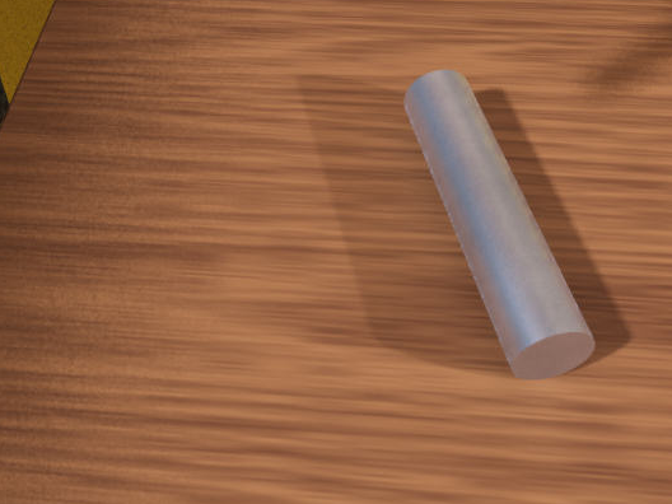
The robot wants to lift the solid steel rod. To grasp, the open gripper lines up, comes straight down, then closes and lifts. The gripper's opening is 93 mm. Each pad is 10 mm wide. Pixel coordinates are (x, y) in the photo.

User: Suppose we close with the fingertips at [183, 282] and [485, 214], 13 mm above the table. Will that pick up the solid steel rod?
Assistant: No.
